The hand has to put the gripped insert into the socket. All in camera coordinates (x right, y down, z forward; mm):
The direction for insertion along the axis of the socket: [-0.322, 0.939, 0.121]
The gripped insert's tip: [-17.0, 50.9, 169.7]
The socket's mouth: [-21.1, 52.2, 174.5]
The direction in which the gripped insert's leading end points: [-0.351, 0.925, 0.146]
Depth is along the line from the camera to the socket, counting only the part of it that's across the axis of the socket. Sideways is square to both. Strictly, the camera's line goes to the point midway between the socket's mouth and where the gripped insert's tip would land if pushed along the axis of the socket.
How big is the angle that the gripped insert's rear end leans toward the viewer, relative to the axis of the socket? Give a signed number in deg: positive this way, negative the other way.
1

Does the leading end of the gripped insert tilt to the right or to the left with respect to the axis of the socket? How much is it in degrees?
2° left

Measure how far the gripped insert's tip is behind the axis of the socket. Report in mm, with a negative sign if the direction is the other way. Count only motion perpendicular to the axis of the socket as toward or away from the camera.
-4

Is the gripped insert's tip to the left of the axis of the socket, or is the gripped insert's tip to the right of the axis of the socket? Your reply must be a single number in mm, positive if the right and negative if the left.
3
